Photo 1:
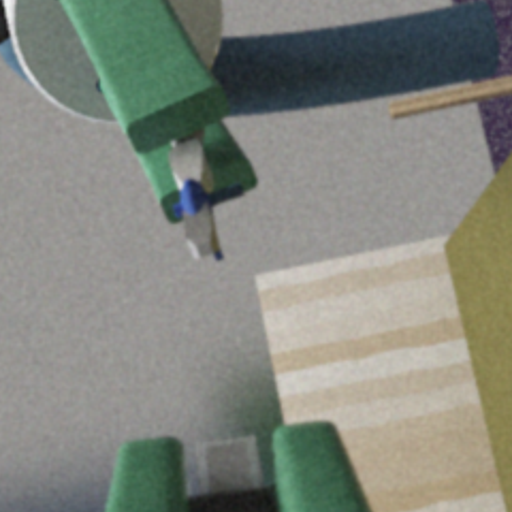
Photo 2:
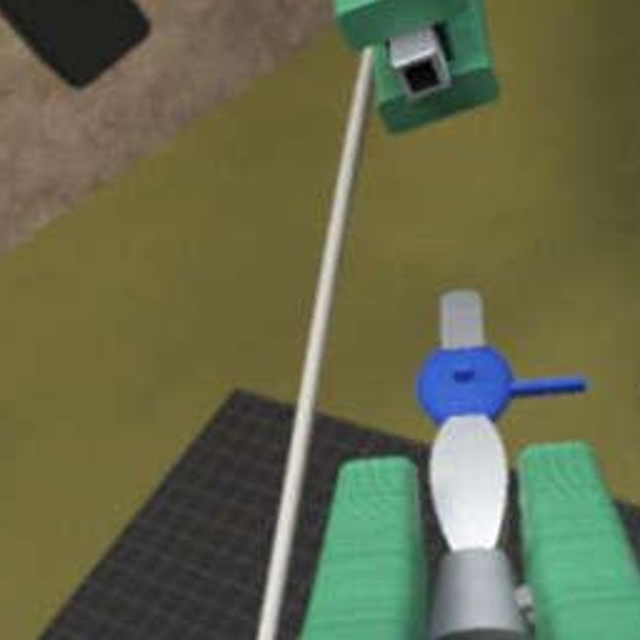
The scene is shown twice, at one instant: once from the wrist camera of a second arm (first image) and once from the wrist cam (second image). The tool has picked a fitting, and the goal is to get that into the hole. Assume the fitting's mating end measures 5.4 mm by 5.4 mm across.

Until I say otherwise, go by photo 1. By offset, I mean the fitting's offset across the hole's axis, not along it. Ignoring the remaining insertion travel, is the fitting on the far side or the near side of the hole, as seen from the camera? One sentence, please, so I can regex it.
It is on the far side.

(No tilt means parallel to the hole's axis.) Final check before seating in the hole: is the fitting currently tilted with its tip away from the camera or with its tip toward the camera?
It is tilted with its tip 4° away from the camera.

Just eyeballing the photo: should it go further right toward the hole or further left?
It should go further left.

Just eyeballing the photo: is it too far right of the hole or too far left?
It's too far right.

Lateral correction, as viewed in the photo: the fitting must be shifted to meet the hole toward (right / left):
Left
